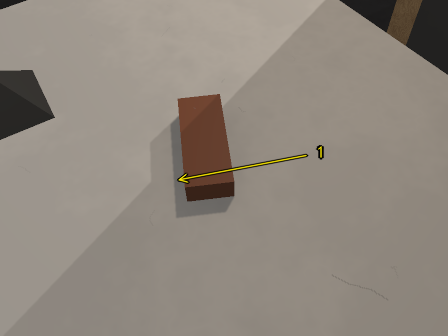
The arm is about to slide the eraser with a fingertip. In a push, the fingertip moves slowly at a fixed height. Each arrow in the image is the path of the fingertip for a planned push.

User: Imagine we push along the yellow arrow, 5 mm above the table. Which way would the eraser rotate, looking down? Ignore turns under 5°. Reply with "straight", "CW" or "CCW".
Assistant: CW

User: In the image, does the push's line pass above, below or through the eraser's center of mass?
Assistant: Below it

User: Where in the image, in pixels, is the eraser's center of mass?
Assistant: (204, 144)

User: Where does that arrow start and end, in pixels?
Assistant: From (306, 155) to (179, 179)
